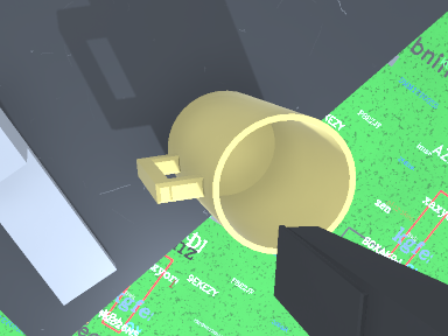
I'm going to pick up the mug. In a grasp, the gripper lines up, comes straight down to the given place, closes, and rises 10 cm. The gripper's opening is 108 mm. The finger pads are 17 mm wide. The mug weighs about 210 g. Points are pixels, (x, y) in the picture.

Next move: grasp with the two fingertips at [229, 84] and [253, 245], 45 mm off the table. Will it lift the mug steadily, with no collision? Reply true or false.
true
